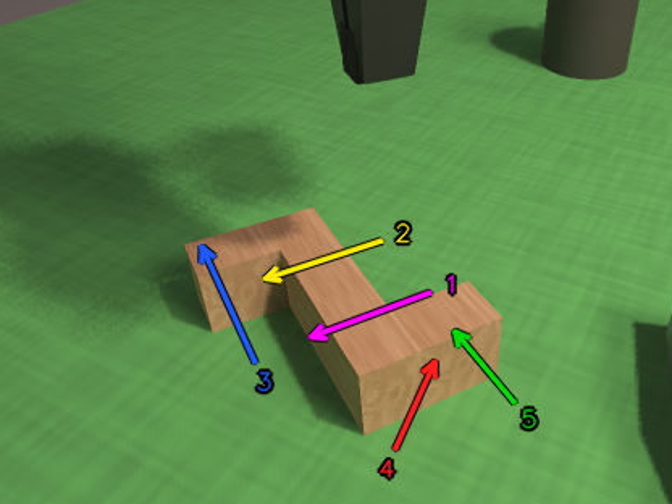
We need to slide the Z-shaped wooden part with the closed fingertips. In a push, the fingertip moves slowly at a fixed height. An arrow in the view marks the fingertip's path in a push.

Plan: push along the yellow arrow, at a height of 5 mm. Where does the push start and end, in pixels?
From (381, 241) to (265, 278)

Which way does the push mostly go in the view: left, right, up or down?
left

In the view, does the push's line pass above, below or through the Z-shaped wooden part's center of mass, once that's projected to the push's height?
Above it

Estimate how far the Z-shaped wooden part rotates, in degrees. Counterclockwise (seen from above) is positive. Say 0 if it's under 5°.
30
